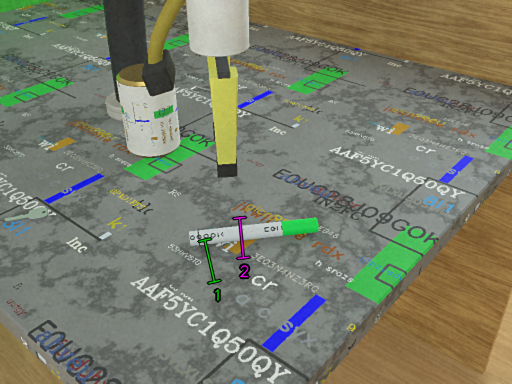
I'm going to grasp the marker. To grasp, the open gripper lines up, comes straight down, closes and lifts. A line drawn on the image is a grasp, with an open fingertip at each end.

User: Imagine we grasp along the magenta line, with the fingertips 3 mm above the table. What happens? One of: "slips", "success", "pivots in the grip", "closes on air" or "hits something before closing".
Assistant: success
